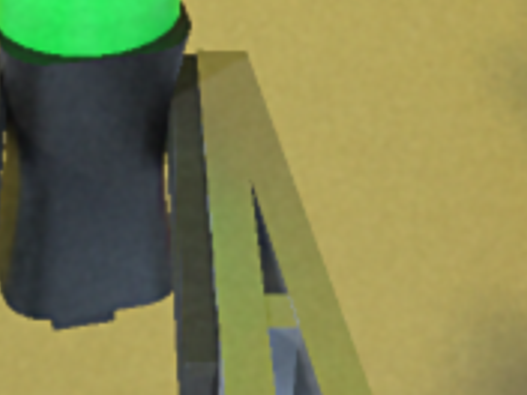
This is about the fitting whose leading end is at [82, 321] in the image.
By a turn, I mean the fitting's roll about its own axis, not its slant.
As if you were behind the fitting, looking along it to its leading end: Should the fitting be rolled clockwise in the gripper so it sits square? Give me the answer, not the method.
yes

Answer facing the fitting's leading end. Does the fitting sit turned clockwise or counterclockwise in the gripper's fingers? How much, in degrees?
clockwise, 13°

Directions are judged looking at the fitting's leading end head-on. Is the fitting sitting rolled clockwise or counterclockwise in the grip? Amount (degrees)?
clockwise, 13°
